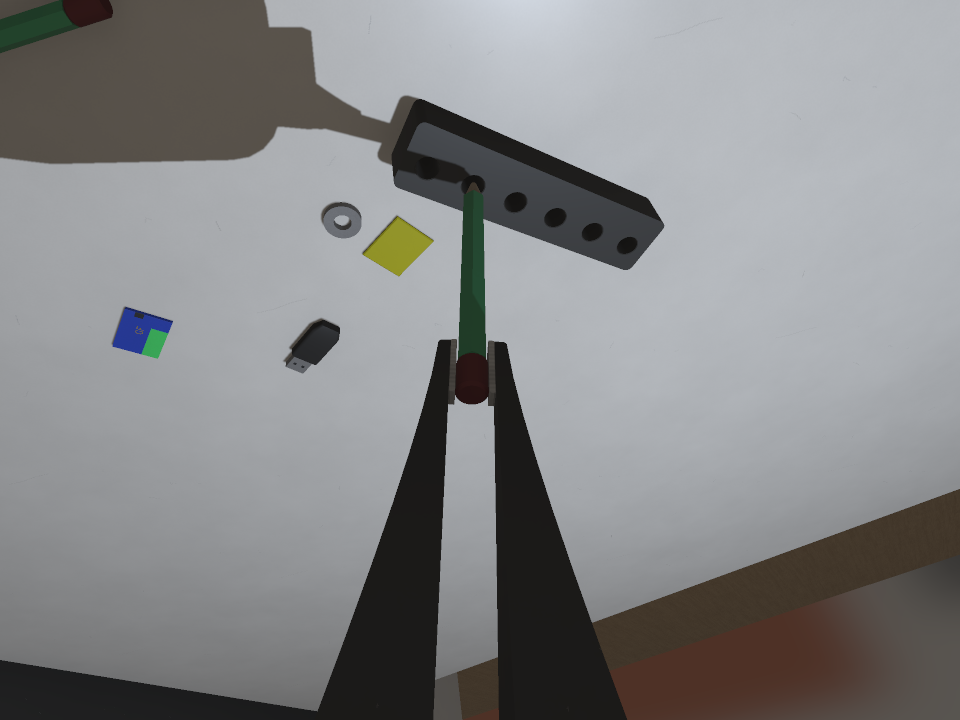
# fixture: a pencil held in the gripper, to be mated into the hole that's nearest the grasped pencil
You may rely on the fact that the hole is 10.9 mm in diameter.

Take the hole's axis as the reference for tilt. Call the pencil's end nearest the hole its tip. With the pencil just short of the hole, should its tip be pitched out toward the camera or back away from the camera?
Out toward the camera

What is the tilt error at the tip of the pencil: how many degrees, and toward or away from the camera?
7° away from the camera

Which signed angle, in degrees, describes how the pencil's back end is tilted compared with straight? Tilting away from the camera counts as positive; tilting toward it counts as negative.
-7°

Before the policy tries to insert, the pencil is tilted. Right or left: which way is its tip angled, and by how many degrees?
Right, 7 degrees

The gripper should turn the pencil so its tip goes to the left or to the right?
So the tip goes to the left.

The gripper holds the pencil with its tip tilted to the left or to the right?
The tip is tilted to the right.

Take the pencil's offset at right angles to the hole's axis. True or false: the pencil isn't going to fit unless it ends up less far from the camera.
False

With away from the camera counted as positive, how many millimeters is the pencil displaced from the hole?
-4.0 mm
